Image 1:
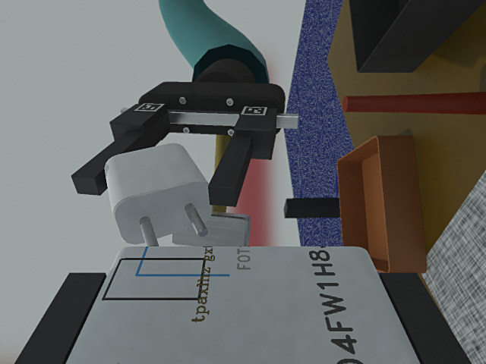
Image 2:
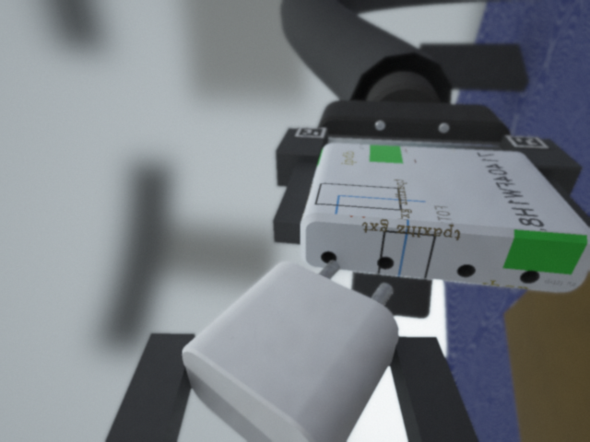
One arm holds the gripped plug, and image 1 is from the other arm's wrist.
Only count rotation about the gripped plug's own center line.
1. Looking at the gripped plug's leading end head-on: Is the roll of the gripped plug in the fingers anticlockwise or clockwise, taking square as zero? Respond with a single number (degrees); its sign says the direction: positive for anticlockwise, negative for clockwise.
-1

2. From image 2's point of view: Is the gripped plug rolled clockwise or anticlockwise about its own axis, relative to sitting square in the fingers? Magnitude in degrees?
Anticlockwise, 1°
